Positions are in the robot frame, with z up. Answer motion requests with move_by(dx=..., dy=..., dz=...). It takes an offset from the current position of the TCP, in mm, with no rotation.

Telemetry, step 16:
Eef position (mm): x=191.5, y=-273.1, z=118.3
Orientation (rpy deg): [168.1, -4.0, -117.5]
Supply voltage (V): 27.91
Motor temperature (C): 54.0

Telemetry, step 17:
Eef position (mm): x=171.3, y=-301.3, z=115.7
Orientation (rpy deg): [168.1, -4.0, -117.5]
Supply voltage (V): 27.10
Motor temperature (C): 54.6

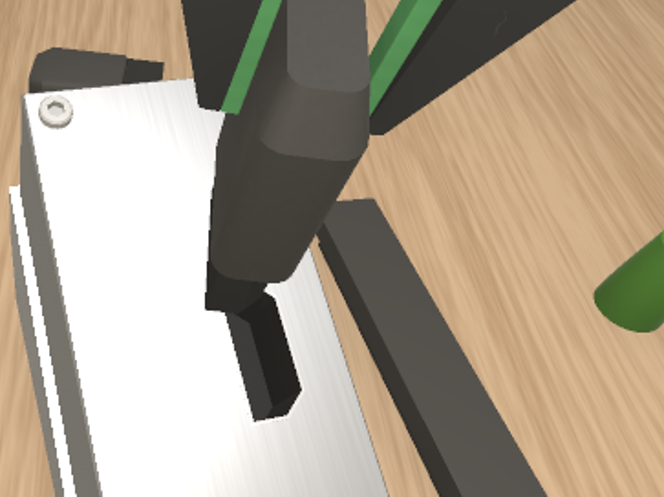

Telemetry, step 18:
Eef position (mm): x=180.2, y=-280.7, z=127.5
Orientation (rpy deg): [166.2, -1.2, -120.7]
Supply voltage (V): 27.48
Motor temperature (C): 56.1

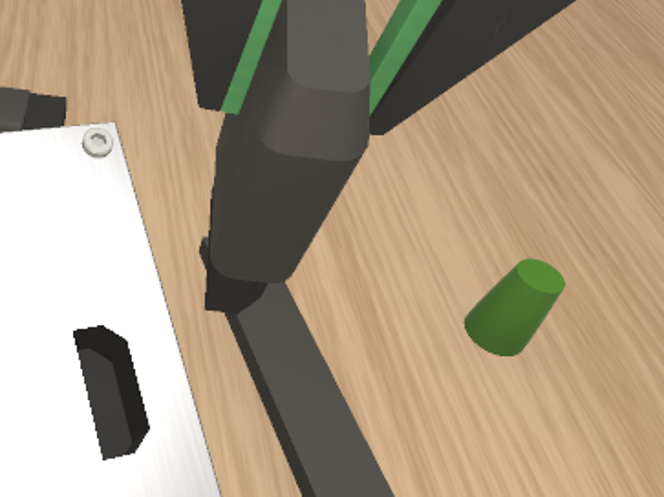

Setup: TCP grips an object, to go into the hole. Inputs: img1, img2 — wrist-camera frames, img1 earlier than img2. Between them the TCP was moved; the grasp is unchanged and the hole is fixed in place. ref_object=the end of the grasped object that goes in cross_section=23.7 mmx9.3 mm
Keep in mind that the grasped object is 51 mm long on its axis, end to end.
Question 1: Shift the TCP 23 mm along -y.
move_by(dx=0.0, dy=-23.0, dz=0.0)
